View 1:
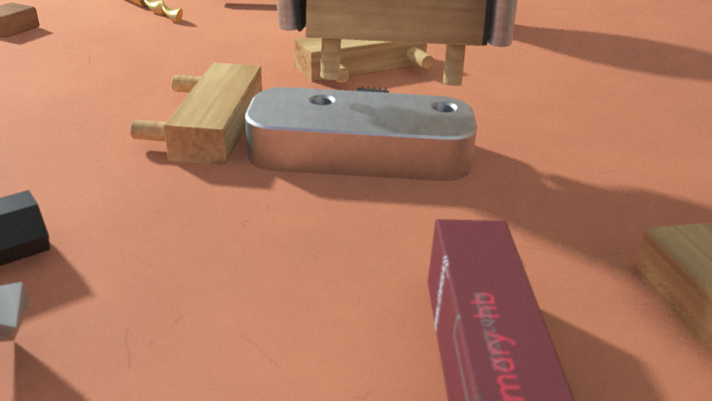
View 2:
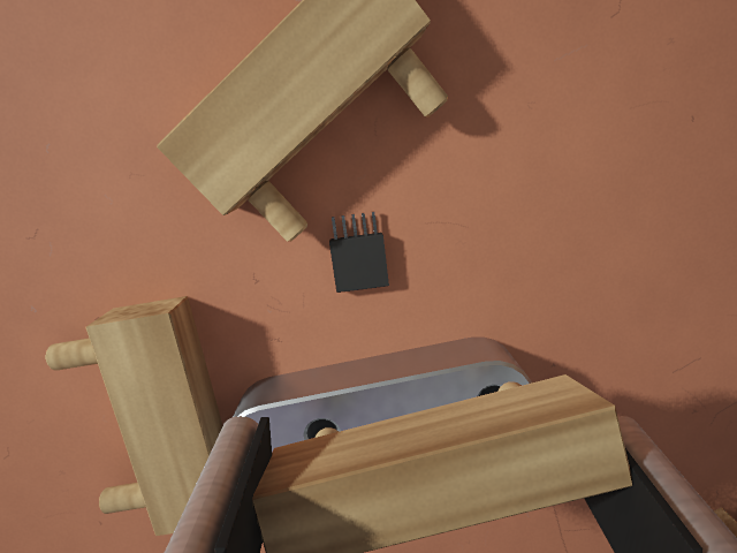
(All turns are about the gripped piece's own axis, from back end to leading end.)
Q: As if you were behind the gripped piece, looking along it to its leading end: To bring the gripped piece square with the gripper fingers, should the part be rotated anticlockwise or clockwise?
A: Clockwise
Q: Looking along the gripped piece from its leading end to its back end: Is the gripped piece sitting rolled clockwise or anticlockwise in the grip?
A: Clockwise
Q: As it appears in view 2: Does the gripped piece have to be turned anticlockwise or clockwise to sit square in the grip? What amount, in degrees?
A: 14.4 deg clockwise
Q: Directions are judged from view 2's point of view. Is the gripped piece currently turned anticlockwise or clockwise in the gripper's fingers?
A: Anticlockwise
